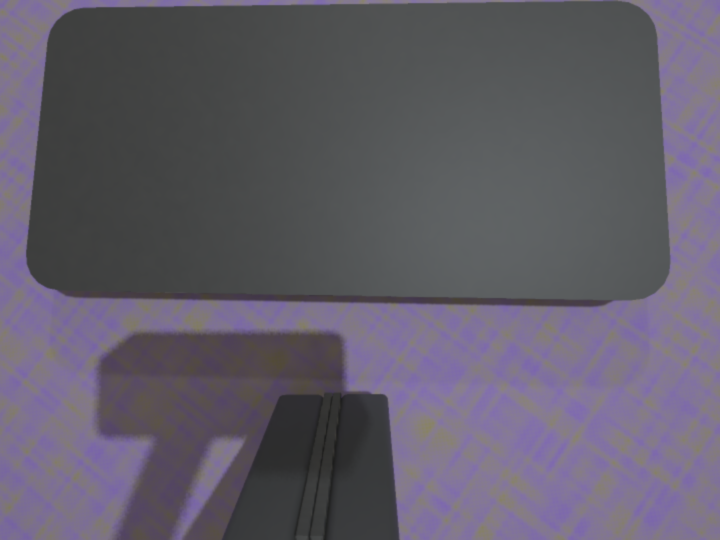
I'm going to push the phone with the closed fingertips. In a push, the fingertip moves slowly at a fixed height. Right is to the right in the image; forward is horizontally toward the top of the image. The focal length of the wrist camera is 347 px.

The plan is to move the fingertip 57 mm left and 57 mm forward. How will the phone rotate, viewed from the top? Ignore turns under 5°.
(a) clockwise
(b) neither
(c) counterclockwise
a
